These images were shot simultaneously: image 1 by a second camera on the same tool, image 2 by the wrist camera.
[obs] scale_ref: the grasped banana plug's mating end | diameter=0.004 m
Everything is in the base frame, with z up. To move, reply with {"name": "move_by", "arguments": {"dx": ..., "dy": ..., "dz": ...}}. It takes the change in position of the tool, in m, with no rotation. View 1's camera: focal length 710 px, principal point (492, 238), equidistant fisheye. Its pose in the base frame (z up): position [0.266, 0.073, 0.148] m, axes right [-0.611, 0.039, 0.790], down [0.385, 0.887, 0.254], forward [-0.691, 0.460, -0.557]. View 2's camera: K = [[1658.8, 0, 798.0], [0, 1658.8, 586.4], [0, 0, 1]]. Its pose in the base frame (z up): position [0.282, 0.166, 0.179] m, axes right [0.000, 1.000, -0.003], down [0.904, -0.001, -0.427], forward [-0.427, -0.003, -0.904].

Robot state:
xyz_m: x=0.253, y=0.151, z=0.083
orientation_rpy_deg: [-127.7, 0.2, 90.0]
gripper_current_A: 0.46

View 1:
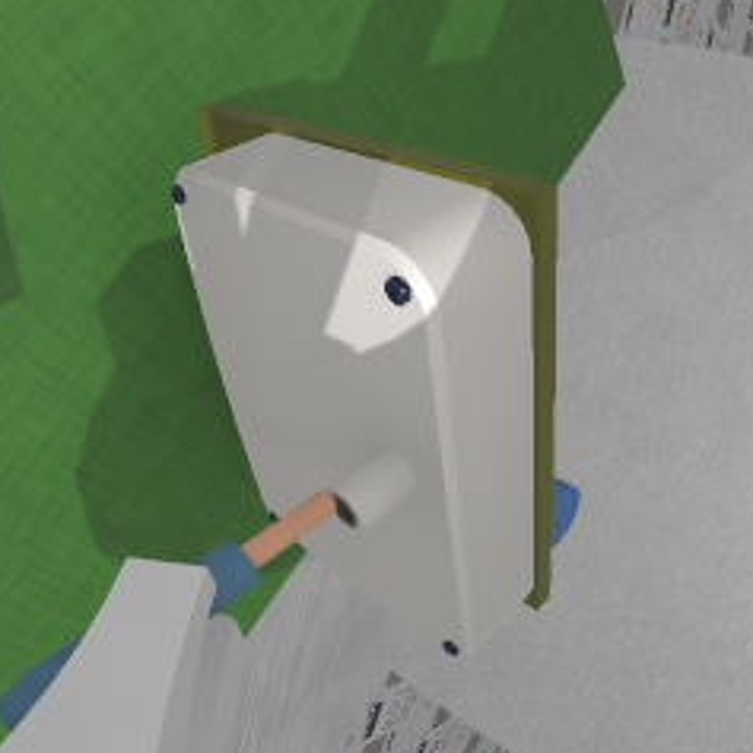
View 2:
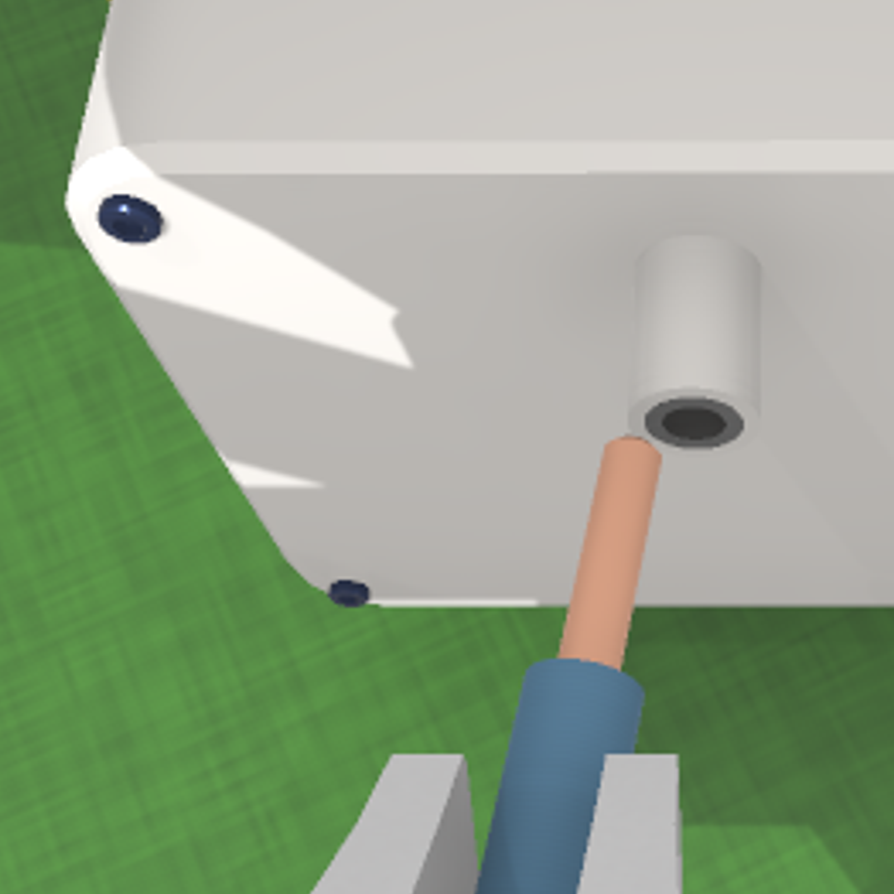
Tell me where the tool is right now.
x=0.253, y=0.151, z=0.083
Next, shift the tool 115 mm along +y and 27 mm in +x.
{"name": "move_by", "arguments": {"dx": 0.027, "dy": 0.115, "dz": 0.000}}
